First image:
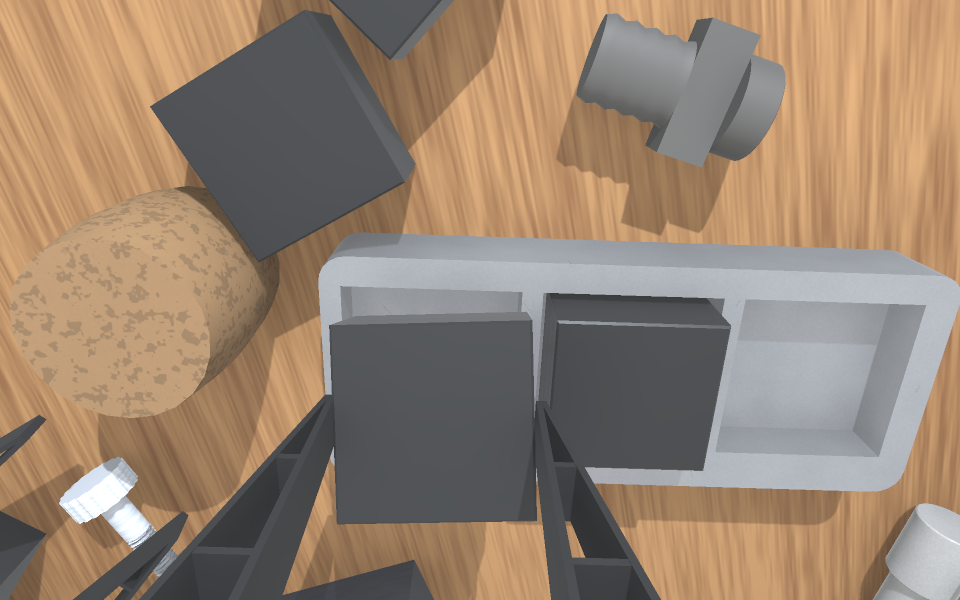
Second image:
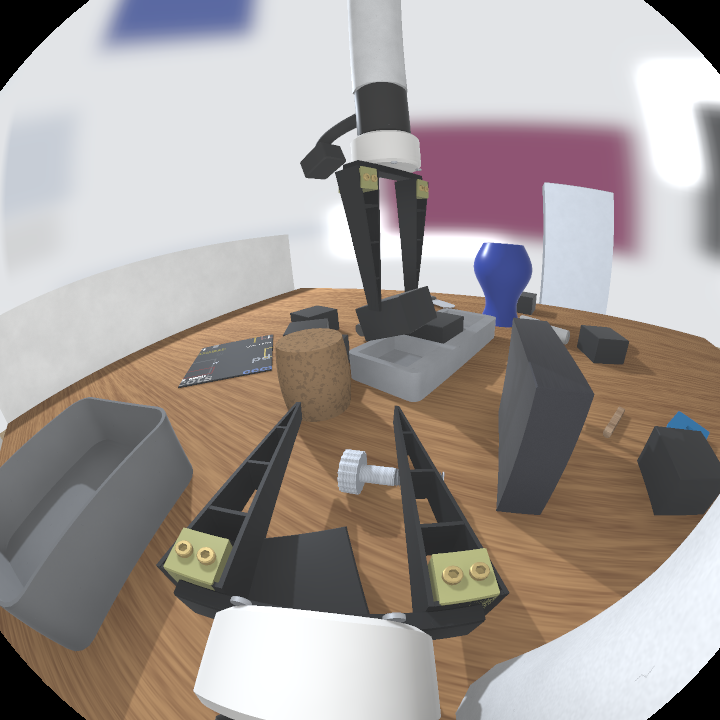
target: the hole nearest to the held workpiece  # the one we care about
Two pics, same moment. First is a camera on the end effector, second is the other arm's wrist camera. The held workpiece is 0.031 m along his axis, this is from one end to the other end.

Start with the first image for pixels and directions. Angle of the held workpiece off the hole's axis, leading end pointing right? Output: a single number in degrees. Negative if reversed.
4
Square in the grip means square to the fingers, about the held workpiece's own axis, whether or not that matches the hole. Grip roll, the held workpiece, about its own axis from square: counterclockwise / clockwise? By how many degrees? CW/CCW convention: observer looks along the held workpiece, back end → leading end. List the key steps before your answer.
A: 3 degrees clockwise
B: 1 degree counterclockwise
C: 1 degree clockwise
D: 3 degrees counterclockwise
Across its leading end, its midline runs from (361, 399) to (526, 396)
Square in the fingers, that would run from (361, 395) to (526, 401)
So it's rolled about 3° counterclockwise
Answer: D
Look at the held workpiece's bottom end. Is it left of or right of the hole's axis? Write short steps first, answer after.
Leading end at (443, 398), hole at (431, 370)
Gap along the axis ≈ 17.3 mm
Pushed straight in, it lands at (446, 370)
Its miss has a component of 15.7 px right
Scale that way ≈ 3.17 px/mm
Offset = 15.7 / 3.17 = 5.0 mm
Answer: right
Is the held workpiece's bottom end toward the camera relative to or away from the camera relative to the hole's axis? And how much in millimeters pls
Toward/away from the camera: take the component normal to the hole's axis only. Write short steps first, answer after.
The first image: leading end at (443, 398), hole at (431, 370)
The second image: leading end at (402, 329), hole at (399, 348)
Let g be the gap along the axis, d the offset away from the first image's camera, and s the offset to the right in the first image
s ≈ 5.0 mm
In the first image it looks 7.4 mm out along the axis: 0.47 g + 0.88 d - 0.02 s = 7.4
In the second image it looks 17.5 mm out along the axis: 0.92 g - 0.26 d + 0.28 s = 17.5
Solving: g = 17.3 mm, d = -0.7 mm
Answer: toward, 0.7 mm
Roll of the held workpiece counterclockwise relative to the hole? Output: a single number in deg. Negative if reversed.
4
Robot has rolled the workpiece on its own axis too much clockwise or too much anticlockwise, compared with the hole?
anticlockwise
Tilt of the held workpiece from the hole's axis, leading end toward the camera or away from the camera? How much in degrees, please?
away, 18 degrees
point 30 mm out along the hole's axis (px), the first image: (422, 421)
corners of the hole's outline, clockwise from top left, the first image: (340, 286), (522, 292), (513, 446), (348, 441)
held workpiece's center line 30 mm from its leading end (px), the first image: (433, 423)
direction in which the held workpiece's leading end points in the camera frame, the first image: [0.03, -0.05, 1.00]
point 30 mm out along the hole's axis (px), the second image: (398, 317)
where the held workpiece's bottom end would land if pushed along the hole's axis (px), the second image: (402, 347)
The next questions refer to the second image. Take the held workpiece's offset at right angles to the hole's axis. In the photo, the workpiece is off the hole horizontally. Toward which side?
The right side
